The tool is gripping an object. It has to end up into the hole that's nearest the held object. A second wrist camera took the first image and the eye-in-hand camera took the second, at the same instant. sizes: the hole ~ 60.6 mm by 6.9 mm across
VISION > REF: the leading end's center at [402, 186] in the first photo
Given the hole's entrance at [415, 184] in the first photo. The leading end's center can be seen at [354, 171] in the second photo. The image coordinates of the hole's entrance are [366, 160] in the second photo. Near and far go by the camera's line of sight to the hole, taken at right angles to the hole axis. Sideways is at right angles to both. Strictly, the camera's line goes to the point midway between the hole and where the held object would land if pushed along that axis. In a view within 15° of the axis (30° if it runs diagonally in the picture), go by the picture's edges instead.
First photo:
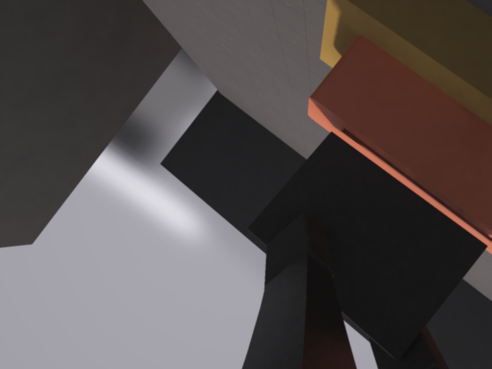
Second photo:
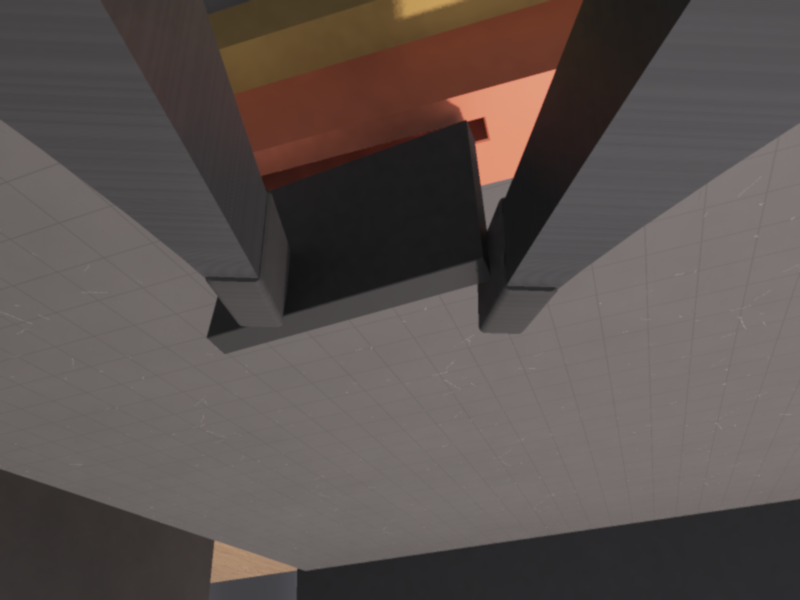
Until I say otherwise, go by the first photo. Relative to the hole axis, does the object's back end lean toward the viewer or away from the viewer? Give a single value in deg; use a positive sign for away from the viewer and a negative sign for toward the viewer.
-8.5
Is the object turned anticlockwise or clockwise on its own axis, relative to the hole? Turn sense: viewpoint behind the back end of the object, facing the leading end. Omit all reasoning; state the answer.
anticlockwise
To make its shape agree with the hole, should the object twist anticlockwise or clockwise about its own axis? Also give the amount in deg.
7.0° clockwise
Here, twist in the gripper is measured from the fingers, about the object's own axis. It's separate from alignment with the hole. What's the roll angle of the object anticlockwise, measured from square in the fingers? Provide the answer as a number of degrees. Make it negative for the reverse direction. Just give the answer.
25.7
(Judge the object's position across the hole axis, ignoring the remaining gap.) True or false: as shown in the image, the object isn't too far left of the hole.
False
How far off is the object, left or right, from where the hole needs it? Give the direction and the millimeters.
2.8 mm left
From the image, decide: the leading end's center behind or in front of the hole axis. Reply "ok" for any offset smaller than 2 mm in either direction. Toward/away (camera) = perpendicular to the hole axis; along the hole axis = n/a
ok
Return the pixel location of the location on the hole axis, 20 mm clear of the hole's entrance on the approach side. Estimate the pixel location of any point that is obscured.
[377, 230]
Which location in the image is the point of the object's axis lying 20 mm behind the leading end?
[364, 232]
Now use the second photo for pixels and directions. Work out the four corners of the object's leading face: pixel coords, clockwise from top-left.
[243, 199], [466, 118], [475, 140], [257, 216]
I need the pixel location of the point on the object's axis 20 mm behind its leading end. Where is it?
[349, 226]
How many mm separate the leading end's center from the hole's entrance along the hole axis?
3.4 mm
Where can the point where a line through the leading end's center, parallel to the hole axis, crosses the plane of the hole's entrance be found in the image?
[353, 161]
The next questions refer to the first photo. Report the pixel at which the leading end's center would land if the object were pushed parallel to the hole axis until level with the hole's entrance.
[409, 178]
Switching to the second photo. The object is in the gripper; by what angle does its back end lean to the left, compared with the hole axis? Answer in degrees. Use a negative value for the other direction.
4.1
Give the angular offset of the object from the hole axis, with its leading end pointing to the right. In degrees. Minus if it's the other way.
4.1
